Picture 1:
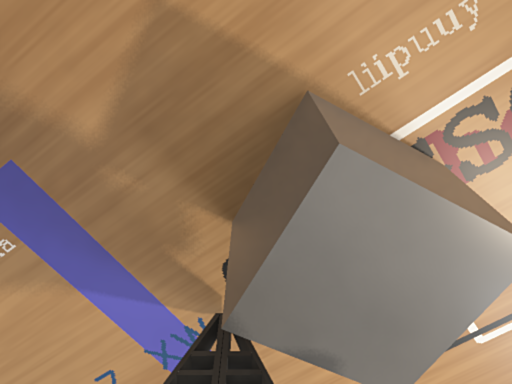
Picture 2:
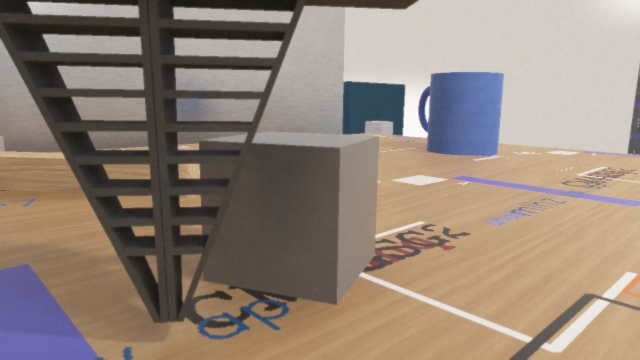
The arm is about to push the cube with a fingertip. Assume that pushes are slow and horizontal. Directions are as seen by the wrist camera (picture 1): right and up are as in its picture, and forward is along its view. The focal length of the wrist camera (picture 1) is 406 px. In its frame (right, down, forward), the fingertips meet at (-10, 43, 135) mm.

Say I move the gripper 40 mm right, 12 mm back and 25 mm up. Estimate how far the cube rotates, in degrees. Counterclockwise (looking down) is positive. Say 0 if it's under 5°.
28

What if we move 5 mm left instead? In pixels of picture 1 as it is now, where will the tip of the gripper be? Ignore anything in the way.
(210, 322)

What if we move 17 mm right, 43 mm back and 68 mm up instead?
(286, 82)

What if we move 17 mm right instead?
(275, 322)

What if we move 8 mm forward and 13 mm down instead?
(227, 351)

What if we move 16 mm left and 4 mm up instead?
(177, 310)
